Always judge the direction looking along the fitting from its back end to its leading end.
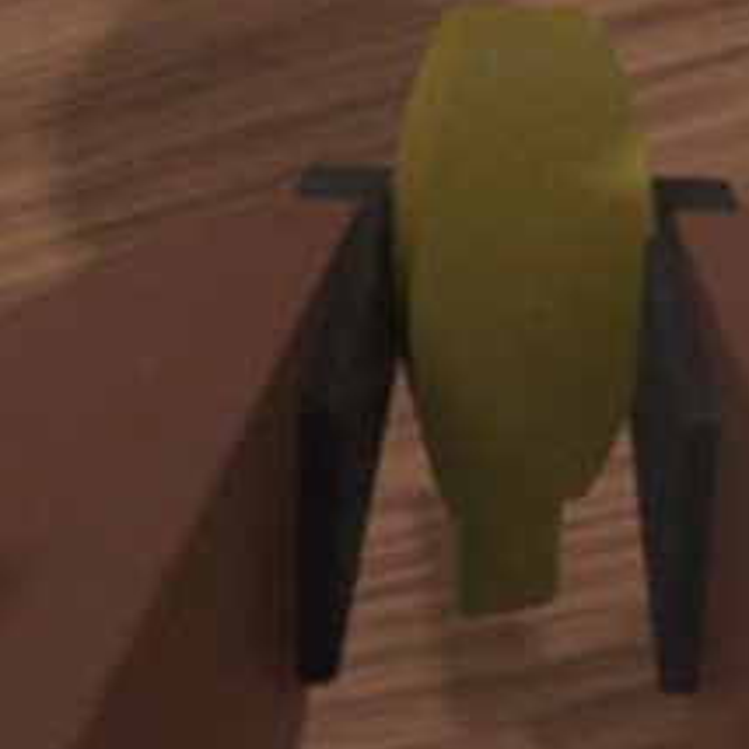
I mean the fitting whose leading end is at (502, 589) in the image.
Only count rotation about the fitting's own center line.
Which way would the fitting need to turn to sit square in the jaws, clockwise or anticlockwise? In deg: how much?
Clockwise, 14°
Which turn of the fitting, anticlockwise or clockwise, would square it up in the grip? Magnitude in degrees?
Clockwise, 14°
